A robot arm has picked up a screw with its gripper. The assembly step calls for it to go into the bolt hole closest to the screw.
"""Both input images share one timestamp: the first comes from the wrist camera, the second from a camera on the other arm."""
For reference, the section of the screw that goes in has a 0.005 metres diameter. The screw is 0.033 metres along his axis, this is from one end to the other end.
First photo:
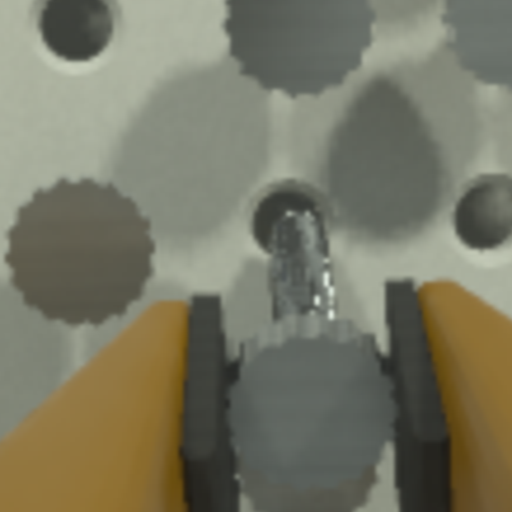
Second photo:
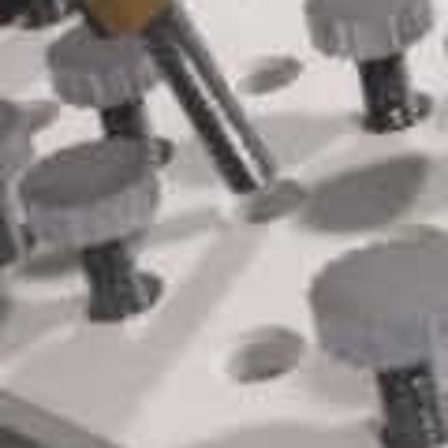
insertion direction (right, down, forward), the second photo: [0.26, 0.89, 0.37]

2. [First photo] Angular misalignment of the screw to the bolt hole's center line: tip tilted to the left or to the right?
right

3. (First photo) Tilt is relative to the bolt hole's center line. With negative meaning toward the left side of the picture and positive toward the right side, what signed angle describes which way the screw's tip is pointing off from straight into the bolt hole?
+4°
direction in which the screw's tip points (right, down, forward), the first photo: [0.01, -0.38, 0.92]
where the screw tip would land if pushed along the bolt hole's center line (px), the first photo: (295, 234)
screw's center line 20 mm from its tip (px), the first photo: (305, 334)

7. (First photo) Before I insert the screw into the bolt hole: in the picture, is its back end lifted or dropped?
Dropped

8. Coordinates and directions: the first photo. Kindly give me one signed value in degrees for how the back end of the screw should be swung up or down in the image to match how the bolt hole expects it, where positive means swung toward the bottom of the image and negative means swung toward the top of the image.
-14°
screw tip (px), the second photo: (253, 178)
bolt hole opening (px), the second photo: (260, 200)
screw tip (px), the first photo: (298, 238)
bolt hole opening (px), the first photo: (288, 226)
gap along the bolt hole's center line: 3 mm
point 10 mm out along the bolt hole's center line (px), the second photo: (237, 105)
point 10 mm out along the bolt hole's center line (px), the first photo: (300, 241)
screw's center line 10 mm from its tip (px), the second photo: (204, 96)
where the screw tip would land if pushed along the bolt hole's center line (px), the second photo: (259, 205)

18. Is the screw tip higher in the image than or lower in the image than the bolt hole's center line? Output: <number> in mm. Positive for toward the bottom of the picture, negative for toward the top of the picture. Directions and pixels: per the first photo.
1

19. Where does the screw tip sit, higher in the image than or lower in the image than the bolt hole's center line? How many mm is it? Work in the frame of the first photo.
1 mm lower

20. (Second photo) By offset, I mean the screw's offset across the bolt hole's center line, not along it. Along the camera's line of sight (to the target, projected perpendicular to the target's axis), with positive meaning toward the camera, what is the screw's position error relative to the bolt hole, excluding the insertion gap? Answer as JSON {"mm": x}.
{"mm": 1}

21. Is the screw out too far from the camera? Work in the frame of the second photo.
No

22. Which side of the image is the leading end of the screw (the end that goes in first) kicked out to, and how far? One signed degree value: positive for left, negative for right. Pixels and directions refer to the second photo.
-14°

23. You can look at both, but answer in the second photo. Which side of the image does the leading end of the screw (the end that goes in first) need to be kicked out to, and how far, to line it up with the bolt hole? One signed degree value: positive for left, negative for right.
14°
